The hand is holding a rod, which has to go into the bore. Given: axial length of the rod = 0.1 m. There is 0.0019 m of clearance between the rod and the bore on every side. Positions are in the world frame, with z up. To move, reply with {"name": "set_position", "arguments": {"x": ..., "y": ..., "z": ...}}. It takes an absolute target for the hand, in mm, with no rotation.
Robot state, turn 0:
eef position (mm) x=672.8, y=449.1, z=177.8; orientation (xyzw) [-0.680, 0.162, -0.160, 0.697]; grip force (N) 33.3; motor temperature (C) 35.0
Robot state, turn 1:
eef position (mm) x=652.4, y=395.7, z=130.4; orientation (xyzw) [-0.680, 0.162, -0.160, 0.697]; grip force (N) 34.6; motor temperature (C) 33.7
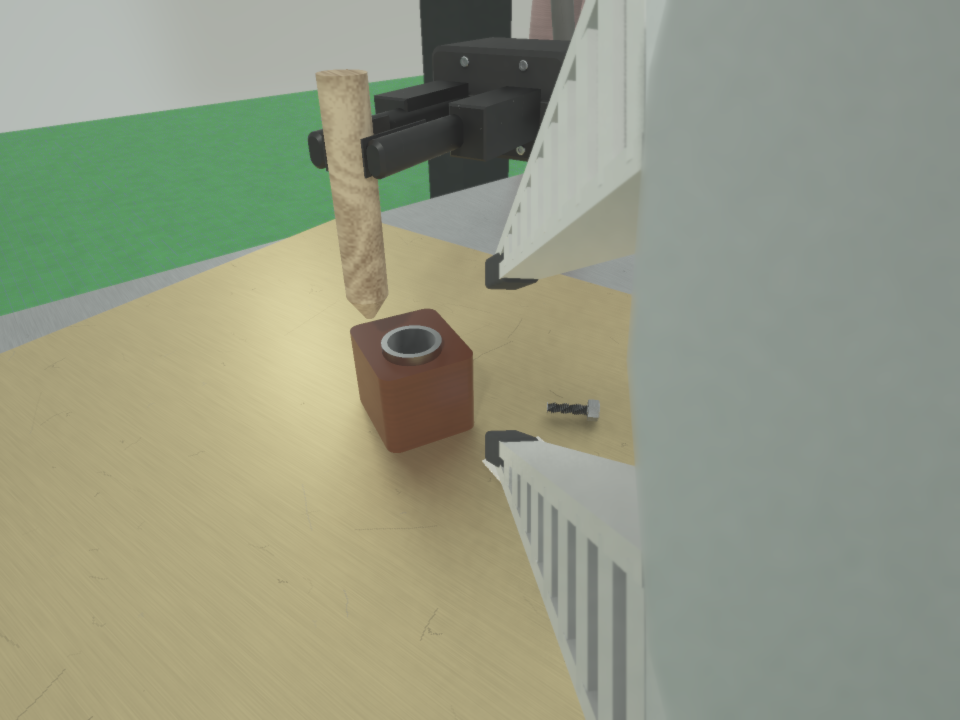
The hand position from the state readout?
x=652.4, y=395.7, z=130.4
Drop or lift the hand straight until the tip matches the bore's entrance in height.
{"name": "set_position", "arguments": {"x": 652.4, "y": 395.7, "z": 118.7}}
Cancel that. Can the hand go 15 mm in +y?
{"name": "set_position", "arguments": {"x": 652.4, "y": 410.7, "z": 130.4}}
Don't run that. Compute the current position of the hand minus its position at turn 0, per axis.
x=-20.4, y=-53.4, z=-47.4
